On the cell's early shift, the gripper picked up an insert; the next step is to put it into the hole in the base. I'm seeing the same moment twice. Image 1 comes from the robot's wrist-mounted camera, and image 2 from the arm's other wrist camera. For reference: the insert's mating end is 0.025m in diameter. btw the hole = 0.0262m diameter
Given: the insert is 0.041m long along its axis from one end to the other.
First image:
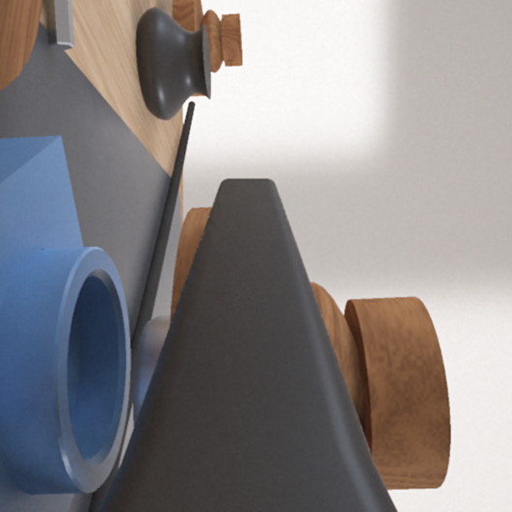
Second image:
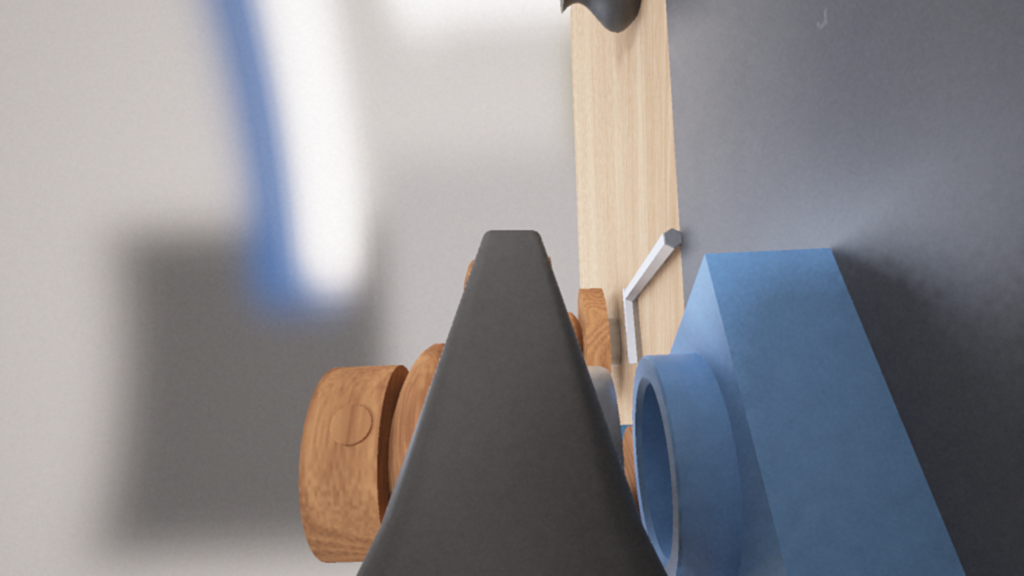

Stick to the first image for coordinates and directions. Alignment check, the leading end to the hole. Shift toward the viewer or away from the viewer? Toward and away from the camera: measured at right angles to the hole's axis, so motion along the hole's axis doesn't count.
Toward

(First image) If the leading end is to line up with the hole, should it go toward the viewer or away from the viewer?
Toward
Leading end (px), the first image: [152, 397]
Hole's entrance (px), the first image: [101, 363]
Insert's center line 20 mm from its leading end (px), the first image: [281, 393]
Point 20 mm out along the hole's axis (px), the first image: [235, 358]
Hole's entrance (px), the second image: [651, 467]
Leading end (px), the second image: [612, 450]
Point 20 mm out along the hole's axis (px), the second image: [523, 471]
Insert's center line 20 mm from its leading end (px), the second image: [477, 455]
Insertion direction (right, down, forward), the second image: [1.00, -0.05, -0.04]
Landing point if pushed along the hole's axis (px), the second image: [657, 449]
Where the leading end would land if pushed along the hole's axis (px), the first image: [110, 399]
